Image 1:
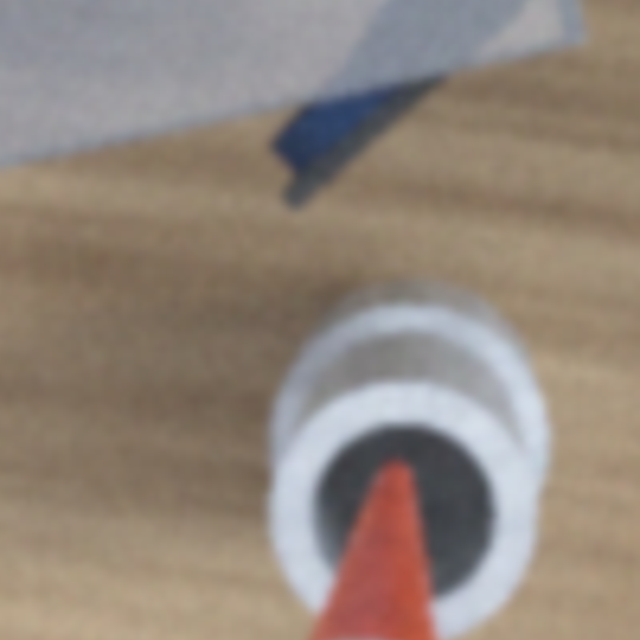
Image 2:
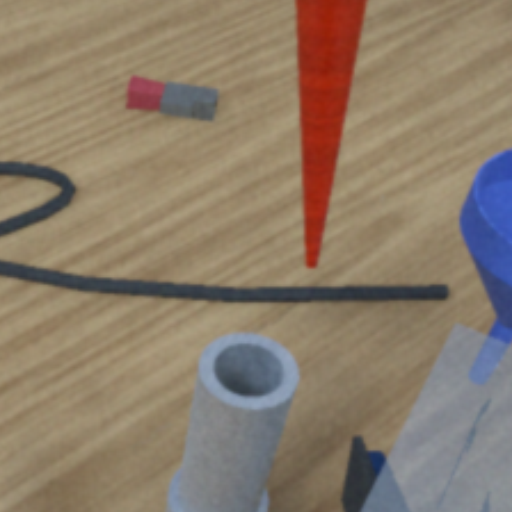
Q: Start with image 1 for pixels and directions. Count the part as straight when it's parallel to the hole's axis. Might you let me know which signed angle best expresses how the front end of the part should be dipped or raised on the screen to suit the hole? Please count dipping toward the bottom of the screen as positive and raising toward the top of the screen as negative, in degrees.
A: +11.5°

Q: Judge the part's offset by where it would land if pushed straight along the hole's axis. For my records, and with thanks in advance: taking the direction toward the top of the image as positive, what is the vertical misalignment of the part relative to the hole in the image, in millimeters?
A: +6 mm

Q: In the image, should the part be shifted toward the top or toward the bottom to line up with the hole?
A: Toward the bottom
